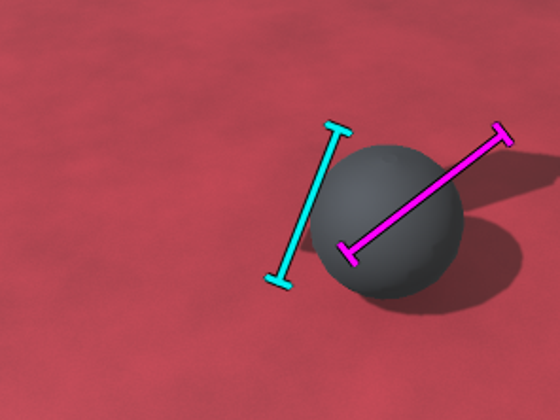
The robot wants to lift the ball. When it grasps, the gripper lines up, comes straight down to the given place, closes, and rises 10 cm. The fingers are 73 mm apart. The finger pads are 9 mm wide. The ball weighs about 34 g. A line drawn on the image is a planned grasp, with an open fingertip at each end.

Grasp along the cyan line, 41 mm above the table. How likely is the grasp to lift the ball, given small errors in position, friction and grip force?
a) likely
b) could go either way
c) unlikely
c
